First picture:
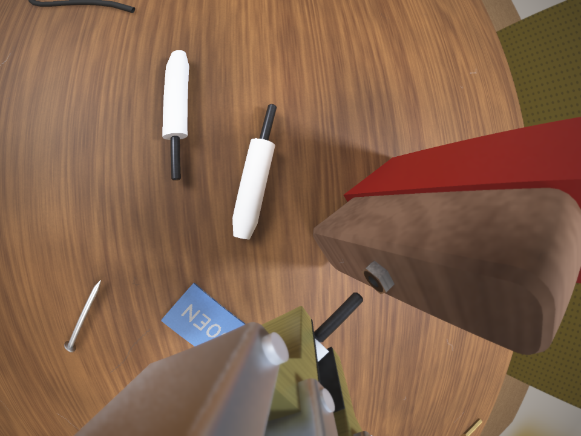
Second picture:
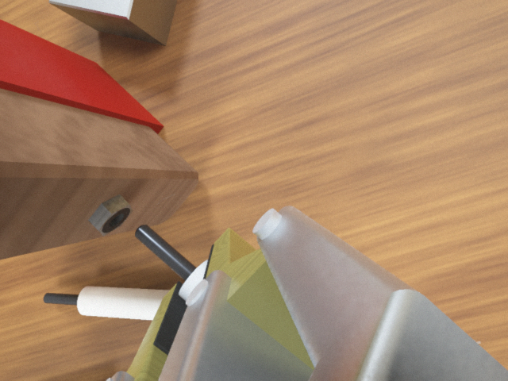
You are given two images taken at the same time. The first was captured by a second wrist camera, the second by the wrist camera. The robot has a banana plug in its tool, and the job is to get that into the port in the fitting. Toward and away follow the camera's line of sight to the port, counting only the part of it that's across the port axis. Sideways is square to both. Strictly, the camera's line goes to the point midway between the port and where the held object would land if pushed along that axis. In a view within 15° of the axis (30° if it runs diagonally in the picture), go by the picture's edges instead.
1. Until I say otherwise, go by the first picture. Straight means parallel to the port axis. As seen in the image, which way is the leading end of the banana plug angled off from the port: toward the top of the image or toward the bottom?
top
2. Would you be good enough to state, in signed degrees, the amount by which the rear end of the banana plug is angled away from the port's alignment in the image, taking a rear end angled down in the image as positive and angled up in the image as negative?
+6°
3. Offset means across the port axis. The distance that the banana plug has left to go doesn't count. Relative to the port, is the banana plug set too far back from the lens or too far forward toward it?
Too far back from the lens, 2.5 mm.
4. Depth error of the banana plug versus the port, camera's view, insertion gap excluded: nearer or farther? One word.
farther
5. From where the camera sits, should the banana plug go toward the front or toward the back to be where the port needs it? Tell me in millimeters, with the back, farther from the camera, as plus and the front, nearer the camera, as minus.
-2.5 mm
